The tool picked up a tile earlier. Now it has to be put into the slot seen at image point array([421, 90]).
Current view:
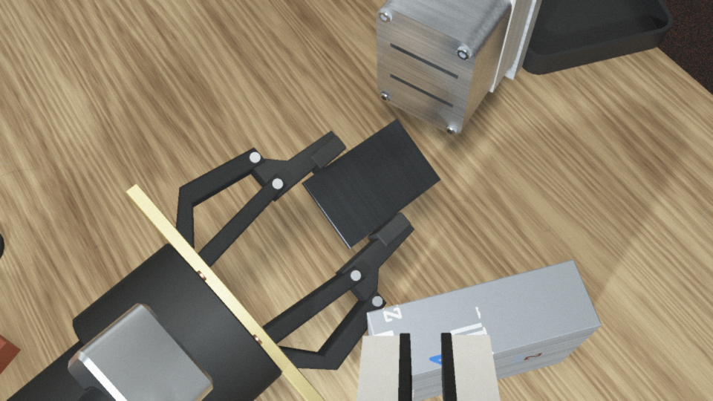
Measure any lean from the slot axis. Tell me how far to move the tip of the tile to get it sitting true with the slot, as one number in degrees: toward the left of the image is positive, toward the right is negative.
17°
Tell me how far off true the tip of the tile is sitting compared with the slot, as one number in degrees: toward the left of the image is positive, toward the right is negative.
-17°
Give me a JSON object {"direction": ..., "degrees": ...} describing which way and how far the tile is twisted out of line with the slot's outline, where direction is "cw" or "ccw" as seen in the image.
{"direction": "cw", "degrees": 24}
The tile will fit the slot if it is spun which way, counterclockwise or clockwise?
counterclockwise
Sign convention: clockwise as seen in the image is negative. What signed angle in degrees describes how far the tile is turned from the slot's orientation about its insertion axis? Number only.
-24
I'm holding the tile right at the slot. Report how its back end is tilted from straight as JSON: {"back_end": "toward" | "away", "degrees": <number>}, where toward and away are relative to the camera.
{"back_end": "toward", "degrees": 6}
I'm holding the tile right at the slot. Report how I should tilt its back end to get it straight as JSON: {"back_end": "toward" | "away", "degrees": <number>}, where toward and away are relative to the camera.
{"back_end": "away", "degrees": 6}
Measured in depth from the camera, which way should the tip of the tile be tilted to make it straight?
Toward the camera
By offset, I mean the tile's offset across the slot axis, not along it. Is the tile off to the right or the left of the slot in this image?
The right
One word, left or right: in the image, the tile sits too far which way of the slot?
right
